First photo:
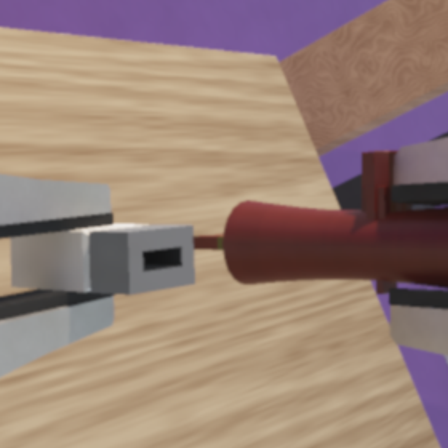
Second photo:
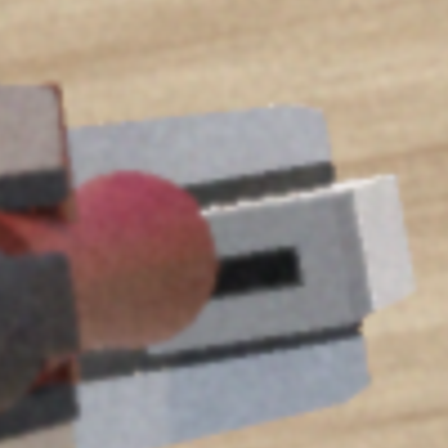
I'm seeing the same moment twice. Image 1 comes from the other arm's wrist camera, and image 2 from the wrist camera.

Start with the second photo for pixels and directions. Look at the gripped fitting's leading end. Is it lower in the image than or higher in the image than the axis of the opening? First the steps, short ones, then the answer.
Tip at [154, 251], opening at [239, 275]
Gap along the axis ≈ 10.1 mm
Pushed straight in, it lands at [194, 238]
Its miss has a component of 35.4 px up in the image
Scale that way ≈ 15.65 px/mm
Offset = 35.4 / 15.65 = 2.3 mm
So: higher

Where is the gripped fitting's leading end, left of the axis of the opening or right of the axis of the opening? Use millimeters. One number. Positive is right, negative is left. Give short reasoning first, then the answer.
Tip at [154, 251], opening at [239, 275]
Gap along the axis ≈ 10.1 mm
Pushed straight in, it lands at [194, 238]
Its miss has a component of 45.0 px left
Scale that way ≈ 15.23 px/mm
Offset = 45.0 / 15.23 = 3.0 mm
So: -3.0
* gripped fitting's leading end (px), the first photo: [209, 241]
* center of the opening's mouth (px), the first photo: [162, 258]
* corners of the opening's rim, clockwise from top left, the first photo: [142, 251], [181, 246], [182, 266], [143, 271]
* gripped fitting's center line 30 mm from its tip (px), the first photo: [422, 246]
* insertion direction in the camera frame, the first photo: [-0.77, 0.03, 0.64]
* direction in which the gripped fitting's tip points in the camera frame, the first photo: [-0.77, 0.03, 0.64]
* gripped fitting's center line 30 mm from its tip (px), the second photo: [11, 296]
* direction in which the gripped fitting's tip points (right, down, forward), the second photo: [0.27, 0.01, 0.96]
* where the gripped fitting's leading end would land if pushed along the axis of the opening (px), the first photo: [149, 240]
